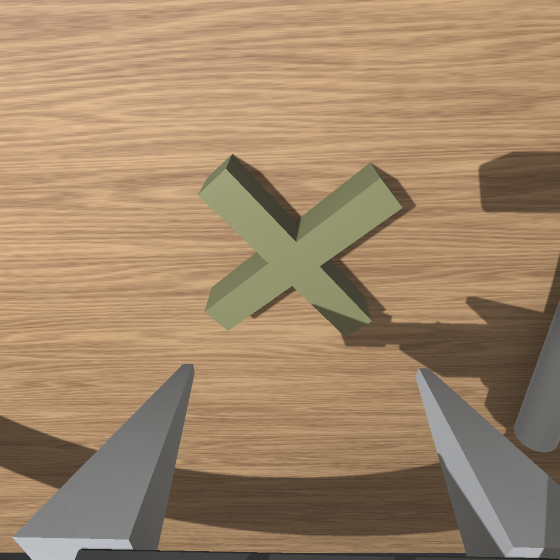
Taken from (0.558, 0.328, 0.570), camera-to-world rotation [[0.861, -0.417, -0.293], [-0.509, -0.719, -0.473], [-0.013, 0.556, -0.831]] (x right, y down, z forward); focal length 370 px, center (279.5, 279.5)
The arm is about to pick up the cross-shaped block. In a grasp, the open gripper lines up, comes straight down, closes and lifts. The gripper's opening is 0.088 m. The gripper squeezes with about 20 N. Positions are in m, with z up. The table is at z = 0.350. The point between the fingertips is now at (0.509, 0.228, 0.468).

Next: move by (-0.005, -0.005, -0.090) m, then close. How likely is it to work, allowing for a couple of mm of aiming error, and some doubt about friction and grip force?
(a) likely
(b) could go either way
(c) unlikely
b
